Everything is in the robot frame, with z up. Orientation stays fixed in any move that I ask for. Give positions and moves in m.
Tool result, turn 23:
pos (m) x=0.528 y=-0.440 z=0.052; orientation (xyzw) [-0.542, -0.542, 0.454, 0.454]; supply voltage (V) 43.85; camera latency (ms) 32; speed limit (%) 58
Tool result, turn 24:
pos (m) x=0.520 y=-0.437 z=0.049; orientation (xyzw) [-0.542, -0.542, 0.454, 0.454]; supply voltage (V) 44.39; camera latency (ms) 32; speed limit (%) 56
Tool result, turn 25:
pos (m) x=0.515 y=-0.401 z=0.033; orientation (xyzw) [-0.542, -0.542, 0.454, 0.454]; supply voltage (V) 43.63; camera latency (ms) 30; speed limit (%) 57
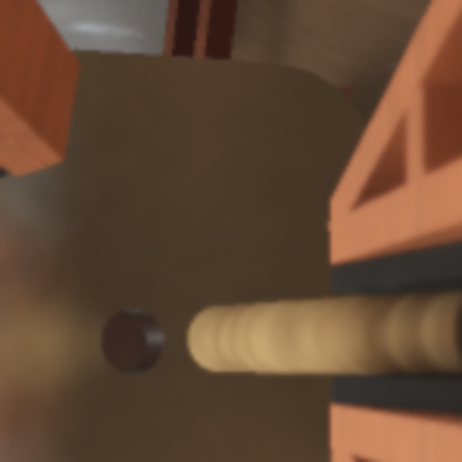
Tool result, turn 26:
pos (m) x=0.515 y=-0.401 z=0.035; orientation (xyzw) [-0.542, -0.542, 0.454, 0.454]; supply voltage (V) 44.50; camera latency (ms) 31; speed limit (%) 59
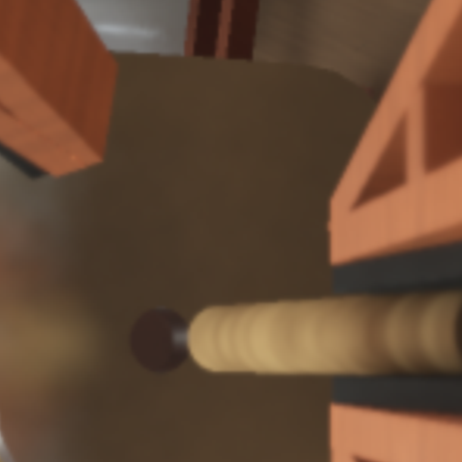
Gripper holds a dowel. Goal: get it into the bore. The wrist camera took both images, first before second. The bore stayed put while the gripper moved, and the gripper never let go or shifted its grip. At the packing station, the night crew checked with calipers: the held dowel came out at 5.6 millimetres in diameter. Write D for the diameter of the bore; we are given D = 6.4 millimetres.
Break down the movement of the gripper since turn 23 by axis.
x=-0.013 y=0.039 z=-0.017
